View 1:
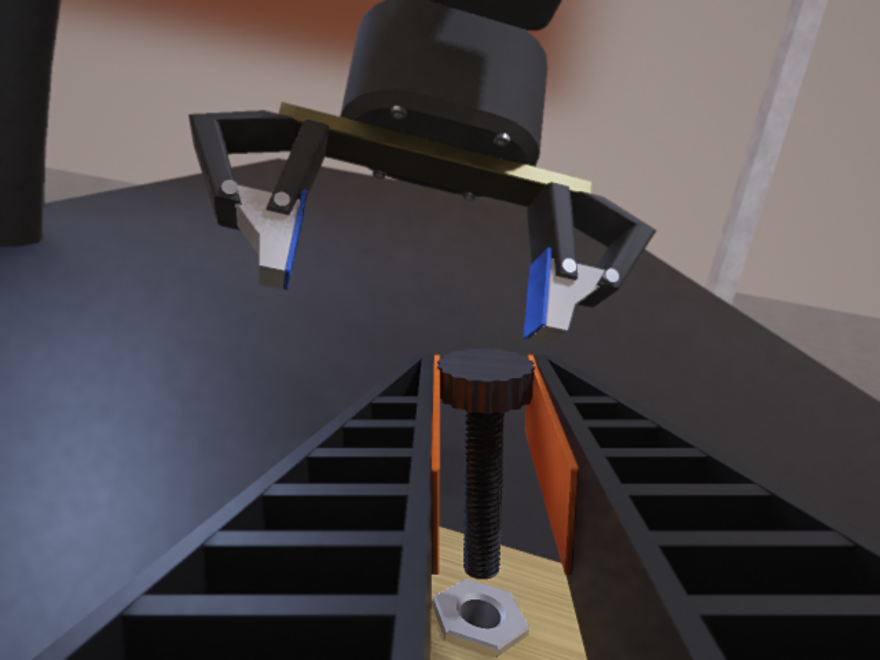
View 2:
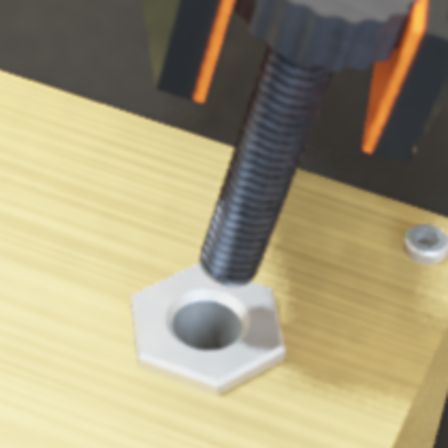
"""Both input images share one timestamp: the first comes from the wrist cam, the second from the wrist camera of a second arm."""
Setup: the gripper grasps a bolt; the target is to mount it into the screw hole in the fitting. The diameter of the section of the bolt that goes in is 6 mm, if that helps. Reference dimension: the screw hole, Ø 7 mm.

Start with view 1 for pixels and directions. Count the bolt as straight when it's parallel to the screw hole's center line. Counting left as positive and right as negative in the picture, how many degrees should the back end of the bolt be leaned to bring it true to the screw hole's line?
-10°
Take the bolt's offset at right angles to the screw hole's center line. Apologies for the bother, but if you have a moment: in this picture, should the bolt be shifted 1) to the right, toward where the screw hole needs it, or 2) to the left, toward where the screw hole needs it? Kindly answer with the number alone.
1
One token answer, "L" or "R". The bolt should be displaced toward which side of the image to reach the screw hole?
R
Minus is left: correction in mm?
1.5 mm
